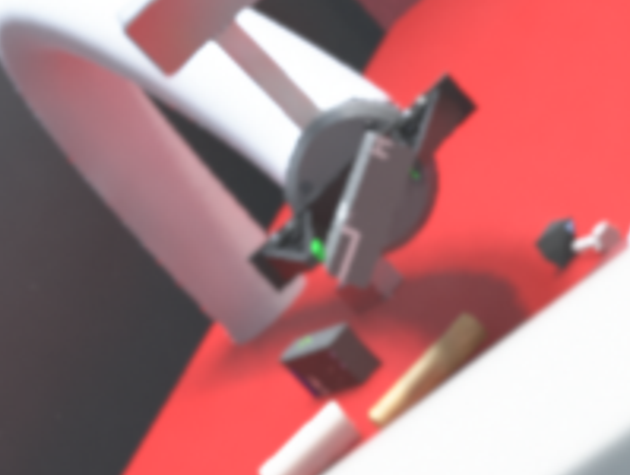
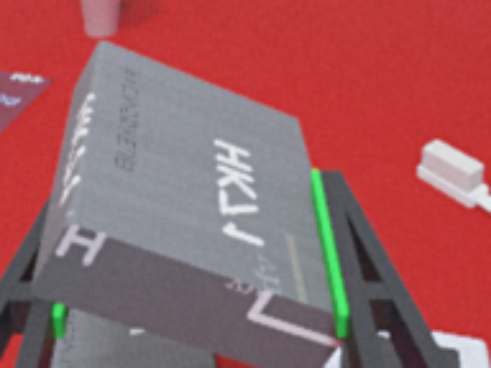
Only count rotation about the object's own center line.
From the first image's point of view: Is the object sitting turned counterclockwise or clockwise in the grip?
counterclockwise

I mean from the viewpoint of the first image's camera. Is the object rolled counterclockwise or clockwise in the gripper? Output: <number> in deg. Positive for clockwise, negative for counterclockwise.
-27.1
